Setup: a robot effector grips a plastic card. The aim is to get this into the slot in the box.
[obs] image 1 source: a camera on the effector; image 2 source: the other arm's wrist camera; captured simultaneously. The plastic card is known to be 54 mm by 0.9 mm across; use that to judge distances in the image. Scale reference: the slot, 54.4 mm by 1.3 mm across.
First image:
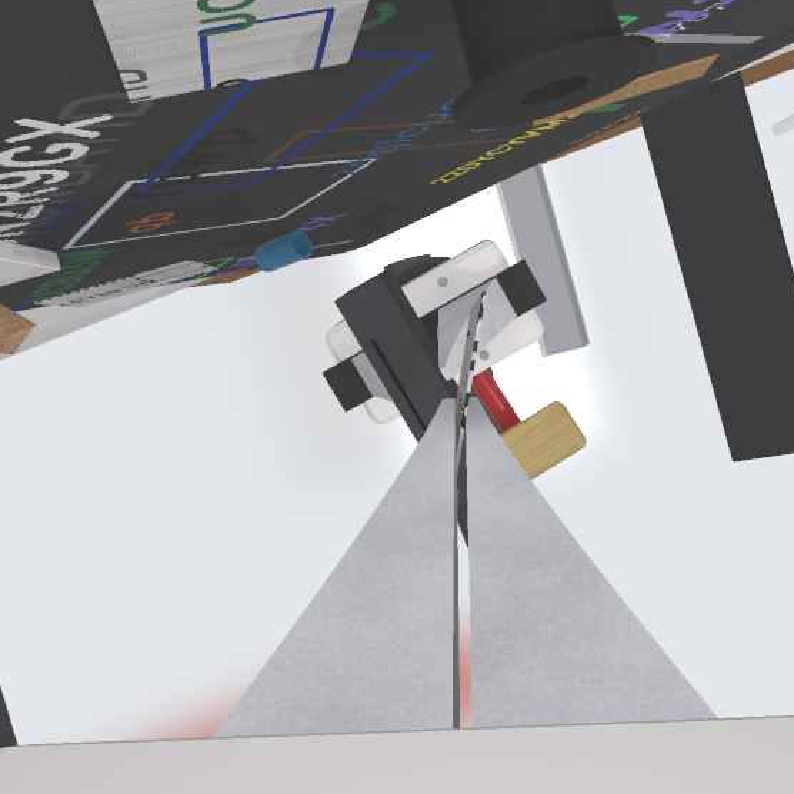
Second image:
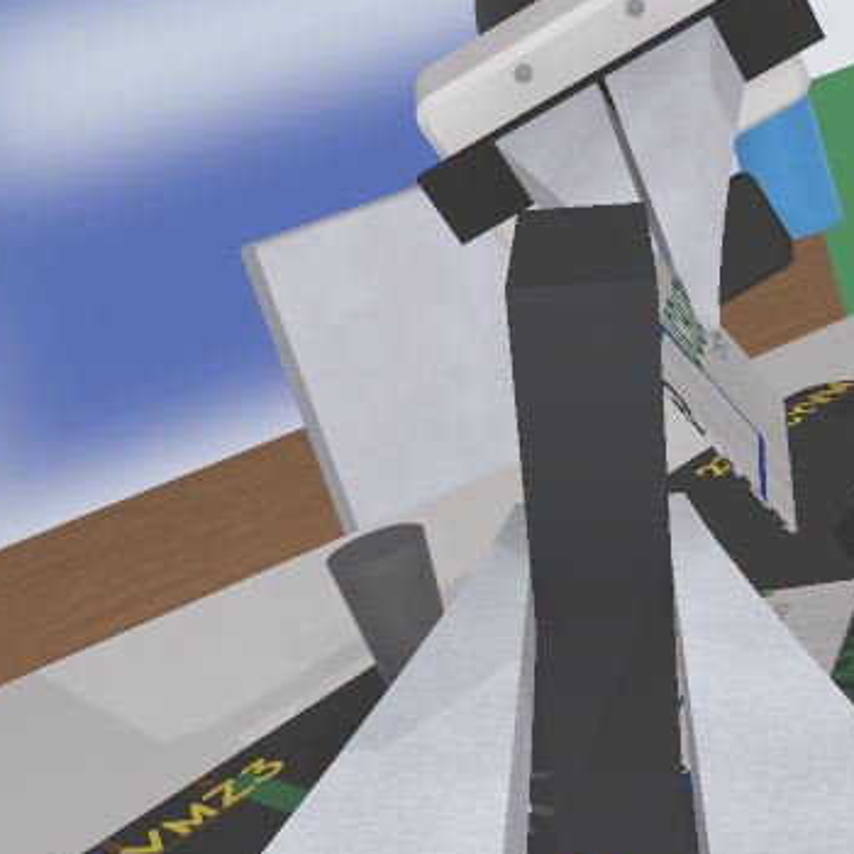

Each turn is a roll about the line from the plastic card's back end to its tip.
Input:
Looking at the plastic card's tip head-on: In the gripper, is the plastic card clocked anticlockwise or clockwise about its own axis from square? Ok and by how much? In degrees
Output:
Anticlockwise, 12°
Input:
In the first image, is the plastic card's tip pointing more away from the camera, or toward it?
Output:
Away
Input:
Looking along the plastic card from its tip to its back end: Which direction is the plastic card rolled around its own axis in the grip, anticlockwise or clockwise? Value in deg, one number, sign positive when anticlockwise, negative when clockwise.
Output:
12
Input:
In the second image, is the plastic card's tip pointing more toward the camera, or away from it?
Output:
Toward
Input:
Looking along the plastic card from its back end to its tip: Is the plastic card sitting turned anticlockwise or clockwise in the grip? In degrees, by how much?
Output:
Clockwise, 12°
